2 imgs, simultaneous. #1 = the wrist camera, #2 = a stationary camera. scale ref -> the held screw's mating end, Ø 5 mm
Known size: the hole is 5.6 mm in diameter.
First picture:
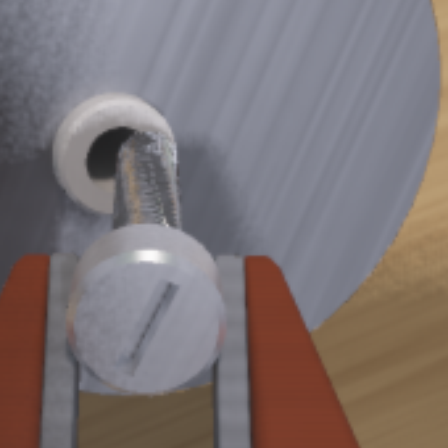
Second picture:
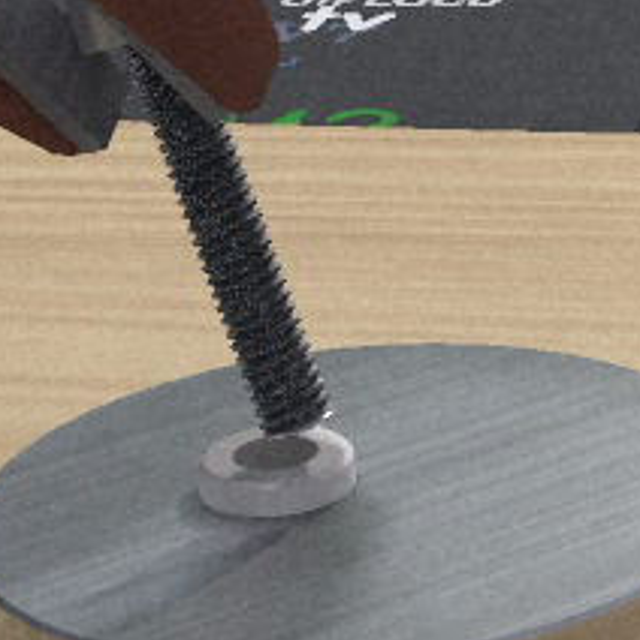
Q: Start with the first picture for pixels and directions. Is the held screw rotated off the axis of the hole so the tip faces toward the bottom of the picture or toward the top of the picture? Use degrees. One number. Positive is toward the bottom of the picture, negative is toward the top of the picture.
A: -0.4
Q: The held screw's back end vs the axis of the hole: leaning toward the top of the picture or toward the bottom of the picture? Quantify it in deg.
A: 0.4° down
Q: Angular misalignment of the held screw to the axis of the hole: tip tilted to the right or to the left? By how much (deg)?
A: 18.0° right
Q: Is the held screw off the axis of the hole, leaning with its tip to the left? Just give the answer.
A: no
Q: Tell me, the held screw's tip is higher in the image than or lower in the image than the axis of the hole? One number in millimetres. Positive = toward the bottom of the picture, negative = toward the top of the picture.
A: -0.5
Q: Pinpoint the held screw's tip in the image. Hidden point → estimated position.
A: (147, 159)
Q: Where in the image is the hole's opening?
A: (119, 160)
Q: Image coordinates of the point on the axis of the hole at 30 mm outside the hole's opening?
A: (258, 298)
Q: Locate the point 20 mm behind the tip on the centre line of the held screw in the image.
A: (146, 251)
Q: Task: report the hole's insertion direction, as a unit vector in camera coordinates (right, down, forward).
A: [-0.30, -0.35, 0.89]
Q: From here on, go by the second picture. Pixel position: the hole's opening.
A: (275, 452)
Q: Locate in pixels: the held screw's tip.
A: (300, 426)
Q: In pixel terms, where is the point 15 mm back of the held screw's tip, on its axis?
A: (221, 210)
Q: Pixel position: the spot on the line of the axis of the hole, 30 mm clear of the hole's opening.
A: (236, 8)
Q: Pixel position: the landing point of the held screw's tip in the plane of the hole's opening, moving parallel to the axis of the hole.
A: (302, 454)
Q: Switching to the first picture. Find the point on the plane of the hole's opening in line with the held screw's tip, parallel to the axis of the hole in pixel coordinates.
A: (140, 152)
